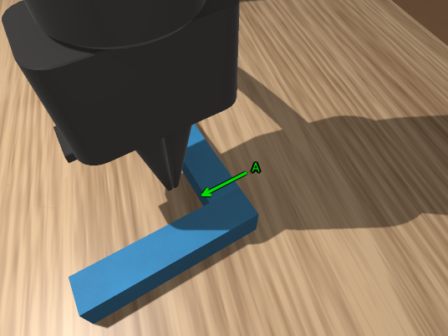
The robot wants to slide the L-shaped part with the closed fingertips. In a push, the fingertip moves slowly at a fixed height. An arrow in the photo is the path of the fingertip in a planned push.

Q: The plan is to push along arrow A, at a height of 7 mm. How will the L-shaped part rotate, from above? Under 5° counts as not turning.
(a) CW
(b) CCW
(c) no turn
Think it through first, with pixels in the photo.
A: The push goes from [245, 172] to [202, 194].
In the photo, it goes mostly left.
The center of mass is at [182, 201].
The push's line passes through the center of mass.
Pushing left, through the center of mass, slides it with almost no turn.
Answer: c
